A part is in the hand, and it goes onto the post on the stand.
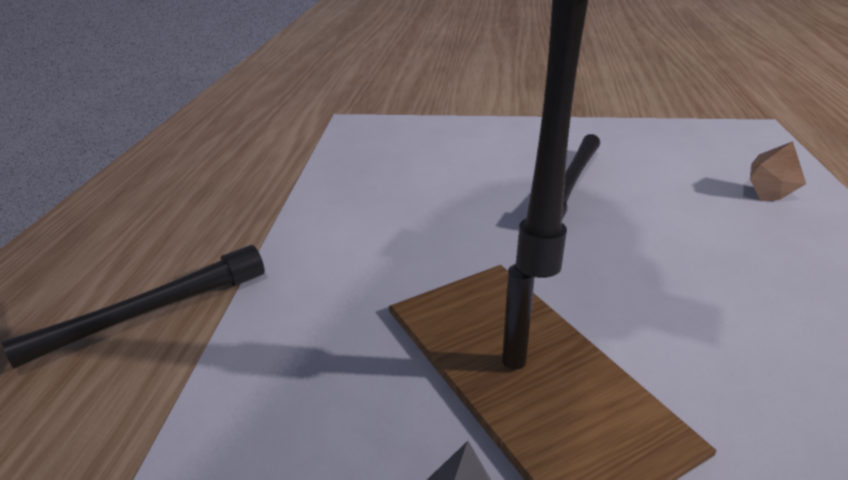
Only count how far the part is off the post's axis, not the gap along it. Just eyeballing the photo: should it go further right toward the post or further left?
It should go further left.
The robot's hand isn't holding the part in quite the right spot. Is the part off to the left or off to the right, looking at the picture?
It's off to the right.
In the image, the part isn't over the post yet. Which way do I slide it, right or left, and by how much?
Left, 4 mm
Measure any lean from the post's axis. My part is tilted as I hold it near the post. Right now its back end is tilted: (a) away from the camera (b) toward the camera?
a
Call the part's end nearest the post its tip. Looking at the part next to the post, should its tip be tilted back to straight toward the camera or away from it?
Its tip should be tilted back away from the camera.
